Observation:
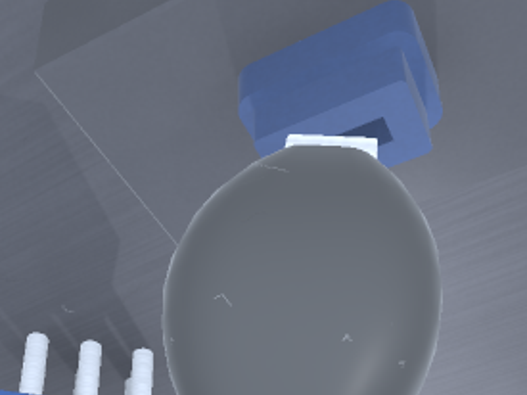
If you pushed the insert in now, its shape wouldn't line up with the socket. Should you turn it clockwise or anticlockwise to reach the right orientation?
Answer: Turn it anticlockwise.
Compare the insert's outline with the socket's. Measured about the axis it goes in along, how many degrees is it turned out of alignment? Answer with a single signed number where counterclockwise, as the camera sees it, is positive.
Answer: -21 degrees
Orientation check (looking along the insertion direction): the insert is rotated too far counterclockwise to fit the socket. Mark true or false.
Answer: False
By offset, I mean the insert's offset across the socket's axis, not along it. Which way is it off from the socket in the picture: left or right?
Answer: Left
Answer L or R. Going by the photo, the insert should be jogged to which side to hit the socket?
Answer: R
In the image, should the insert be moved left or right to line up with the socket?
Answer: Right
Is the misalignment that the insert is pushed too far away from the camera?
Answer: No
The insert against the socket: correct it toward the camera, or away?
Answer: away
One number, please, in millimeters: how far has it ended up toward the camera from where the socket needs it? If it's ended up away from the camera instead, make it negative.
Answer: +6.2 mm
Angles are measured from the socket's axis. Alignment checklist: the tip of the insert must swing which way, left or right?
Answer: left
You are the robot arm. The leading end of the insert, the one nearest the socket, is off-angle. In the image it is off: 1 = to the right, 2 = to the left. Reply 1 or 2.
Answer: 1
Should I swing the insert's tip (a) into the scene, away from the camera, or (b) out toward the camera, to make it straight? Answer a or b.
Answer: a
